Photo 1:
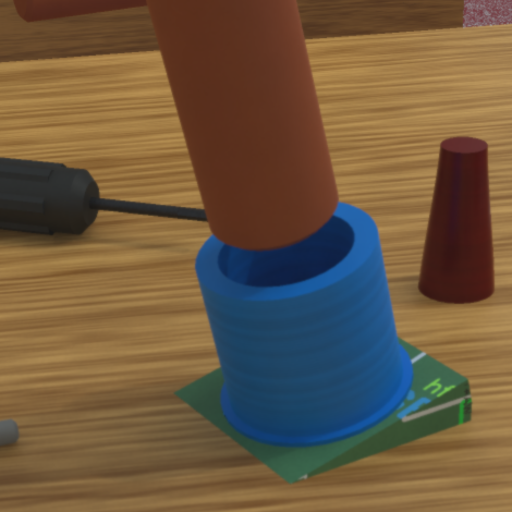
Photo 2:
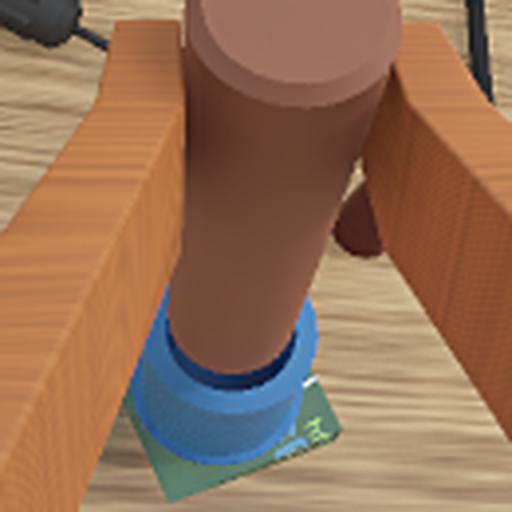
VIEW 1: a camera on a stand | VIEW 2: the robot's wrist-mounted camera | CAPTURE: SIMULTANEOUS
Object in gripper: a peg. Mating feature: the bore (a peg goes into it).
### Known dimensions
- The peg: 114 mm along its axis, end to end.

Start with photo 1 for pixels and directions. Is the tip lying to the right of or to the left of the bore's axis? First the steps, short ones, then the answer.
Tip at x=275, y=217, bore at x=285, y=248
Gap along the axis ≈ 7.6 mm
Pushed straight in, it lands at x=282, y=248
Its miss has a component of 3.5 px to the left
Scale that way ≈ 4.88 px/mm
Offset = 3.5 / 4.88 = 0.7 mm
Answer: Left

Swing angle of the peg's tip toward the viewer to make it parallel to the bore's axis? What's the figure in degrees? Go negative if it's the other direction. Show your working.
Tip at x=275, y=217
30 mm back along its center line: x=243, y=89
If it were straight, that would be at x=245, y=84
The difference has a component of 4.4 px toward the viewer
At about 2.2 px/mm, that's 4.4 / 2.2 = 2.0 mm
Its back end leans asin(2.0 / 30) = 4° that way, so its tip points away from the viewer
Answer: +4

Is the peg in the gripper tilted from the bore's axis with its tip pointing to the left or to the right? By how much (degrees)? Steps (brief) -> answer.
Tip at x=275, y=217
30 mm back along its center line: x=243, y=89
If it were straight, that would be at x=245, y=84
The difference has a component of 3.1 px to the left
At about 5.22 px/mm, that's 3.1 / 5.22 = 0.6 mm
Its back end leans asin(0.6 / 30) = 1° that way, so its tip points to the right
Answer: 1 degree right

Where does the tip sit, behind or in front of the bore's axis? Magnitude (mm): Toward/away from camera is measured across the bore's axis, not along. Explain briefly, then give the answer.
Photo 1: tip at x=275, y=217, bore at x=285, y=248
Photo 2: tip at x=231, y=315, bore at x=231, y=329
Let g be the gap along the axis, d the offset away from photo 1's camera, and s the offset to the right in photo 1
s ≈ -0.7 mm
In photo 1 it looks 6.6 mm out along the axis: 0.86 g + 0.51 d = 6.6
In photo 2 it looks 2.9 mm out along the axis: 0.39 g + 0.91 d + 0.16 s = 2.9
Solving: g = 7.7 mm, d = 0.0 mm
Answer: 0.0 mm
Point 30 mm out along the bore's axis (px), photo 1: x=256, y=118
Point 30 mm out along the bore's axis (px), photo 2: x=245, y=271
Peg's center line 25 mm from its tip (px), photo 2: x=240, y=273
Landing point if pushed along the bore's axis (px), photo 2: x=228, y=329
